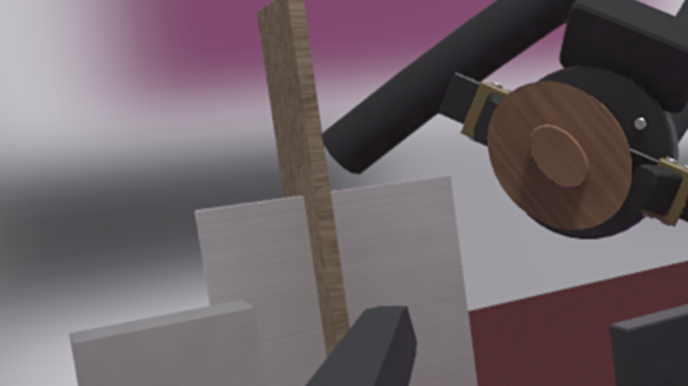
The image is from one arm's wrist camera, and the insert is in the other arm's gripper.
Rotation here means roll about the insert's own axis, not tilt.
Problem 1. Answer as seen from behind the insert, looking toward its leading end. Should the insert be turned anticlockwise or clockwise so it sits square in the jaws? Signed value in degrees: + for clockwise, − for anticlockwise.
27
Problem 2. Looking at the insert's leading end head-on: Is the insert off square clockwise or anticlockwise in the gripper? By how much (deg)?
clockwise, 27°
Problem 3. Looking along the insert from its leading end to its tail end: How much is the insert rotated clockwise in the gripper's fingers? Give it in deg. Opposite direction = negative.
27
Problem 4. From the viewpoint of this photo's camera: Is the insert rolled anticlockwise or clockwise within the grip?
clockwise
